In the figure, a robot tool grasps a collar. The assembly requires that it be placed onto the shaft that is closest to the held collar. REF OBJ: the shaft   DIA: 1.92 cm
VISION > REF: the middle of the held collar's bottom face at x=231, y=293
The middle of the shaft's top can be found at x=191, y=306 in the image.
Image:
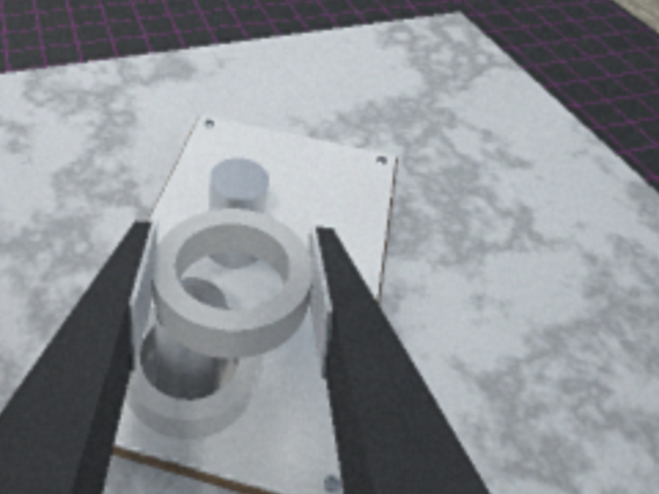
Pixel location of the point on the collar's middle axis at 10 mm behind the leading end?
x=232, y=266
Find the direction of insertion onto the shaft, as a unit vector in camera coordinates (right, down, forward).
[-0.06, 0.76, 0.65]
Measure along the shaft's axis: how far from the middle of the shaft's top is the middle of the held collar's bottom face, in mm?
8 mm
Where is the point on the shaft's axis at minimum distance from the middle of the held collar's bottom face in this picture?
x=191, y=286
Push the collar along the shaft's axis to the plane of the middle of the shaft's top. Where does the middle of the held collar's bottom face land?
x=229, y=312
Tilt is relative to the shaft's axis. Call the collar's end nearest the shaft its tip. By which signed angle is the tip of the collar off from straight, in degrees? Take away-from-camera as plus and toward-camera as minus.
-3°
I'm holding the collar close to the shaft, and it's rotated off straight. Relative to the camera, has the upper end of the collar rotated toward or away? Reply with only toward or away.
away
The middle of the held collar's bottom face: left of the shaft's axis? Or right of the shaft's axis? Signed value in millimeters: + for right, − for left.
10
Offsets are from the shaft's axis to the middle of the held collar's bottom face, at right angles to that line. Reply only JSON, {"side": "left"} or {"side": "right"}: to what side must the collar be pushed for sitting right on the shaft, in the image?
{"side": "left"}
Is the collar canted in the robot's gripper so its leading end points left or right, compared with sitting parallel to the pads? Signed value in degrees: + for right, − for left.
0
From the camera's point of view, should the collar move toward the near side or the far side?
Toward the far side.
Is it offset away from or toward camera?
Toward
